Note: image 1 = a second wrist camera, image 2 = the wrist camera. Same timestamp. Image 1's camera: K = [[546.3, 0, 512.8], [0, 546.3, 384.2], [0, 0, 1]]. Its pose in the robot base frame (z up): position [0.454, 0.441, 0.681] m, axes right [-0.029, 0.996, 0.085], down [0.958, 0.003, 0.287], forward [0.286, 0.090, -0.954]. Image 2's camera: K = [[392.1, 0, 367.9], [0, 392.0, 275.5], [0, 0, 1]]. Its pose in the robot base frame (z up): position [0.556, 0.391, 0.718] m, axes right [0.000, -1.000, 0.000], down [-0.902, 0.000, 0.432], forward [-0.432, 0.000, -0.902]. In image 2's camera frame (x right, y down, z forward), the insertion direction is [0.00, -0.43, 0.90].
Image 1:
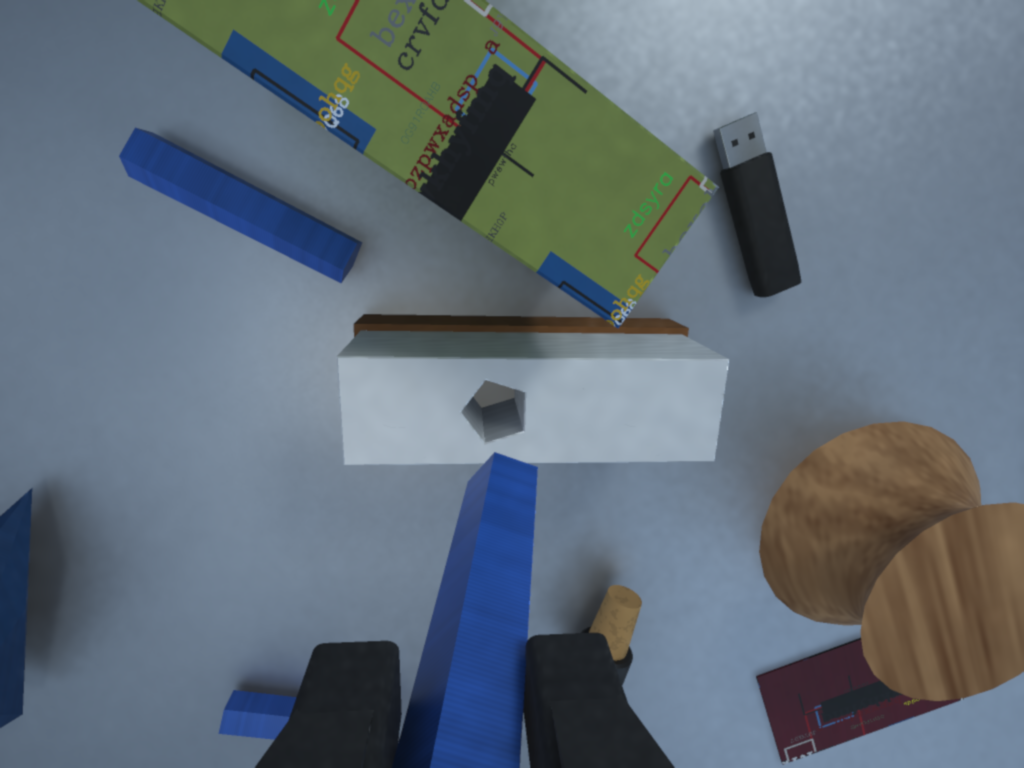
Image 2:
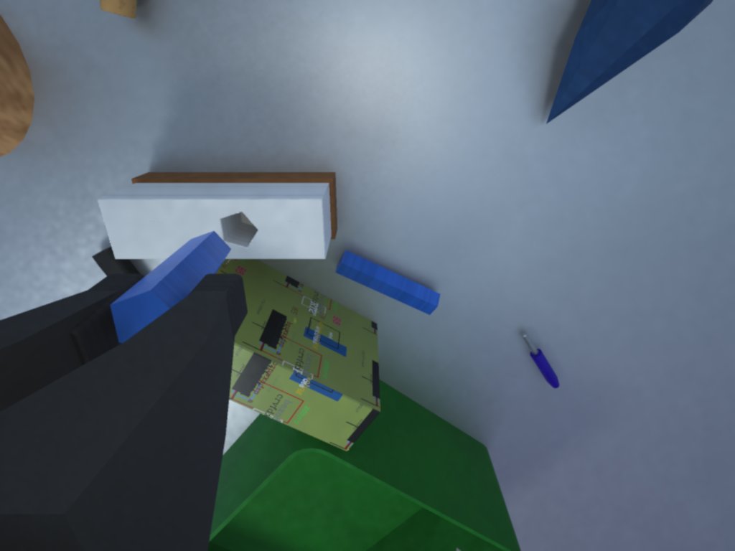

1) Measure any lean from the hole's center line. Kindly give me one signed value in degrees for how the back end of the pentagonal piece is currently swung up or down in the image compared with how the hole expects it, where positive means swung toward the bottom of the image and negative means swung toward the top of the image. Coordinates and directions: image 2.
-7°
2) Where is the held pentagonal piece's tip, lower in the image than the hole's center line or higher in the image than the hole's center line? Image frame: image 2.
Higher
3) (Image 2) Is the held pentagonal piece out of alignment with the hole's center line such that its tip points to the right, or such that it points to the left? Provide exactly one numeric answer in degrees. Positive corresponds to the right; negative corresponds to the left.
-9
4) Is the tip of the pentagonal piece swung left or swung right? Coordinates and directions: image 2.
It's swung left.
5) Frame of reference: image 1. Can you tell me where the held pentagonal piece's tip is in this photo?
(505, 484)
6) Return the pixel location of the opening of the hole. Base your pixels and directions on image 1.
(496, 412)
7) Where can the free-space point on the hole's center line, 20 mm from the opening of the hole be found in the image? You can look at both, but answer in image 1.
(501, 443)
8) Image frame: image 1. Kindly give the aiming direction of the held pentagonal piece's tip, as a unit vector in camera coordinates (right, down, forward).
[0.07, -0.40, 0.91]
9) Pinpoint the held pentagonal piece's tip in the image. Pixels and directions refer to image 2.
(210, 250)
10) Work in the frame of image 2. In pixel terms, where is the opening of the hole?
(238, 230)
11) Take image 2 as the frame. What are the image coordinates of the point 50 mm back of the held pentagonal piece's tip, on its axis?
(164, 300)
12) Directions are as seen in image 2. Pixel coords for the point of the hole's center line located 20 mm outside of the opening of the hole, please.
(223, 246)
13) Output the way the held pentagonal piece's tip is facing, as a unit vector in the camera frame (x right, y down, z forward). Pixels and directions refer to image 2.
[-0.15, -0.31, 0.94]
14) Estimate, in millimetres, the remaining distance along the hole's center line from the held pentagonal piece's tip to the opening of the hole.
32 mm
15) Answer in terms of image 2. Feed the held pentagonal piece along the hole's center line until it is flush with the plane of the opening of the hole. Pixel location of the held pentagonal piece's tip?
(236, 222)
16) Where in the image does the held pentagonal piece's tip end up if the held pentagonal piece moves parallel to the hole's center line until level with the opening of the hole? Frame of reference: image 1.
(496, 425)
